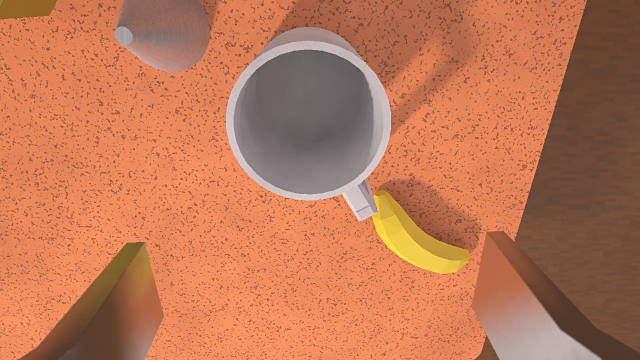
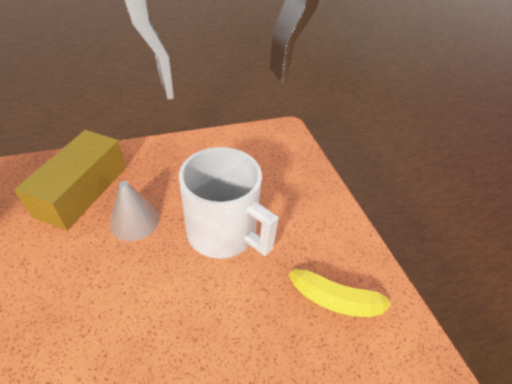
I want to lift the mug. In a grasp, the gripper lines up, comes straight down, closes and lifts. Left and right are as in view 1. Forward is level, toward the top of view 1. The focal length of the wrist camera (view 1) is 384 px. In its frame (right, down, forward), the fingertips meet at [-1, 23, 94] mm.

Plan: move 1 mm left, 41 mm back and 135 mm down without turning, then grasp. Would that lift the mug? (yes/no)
yes

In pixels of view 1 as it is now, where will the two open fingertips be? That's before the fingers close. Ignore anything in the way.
[247, 185] and [377, 182]

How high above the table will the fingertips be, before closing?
48 mm
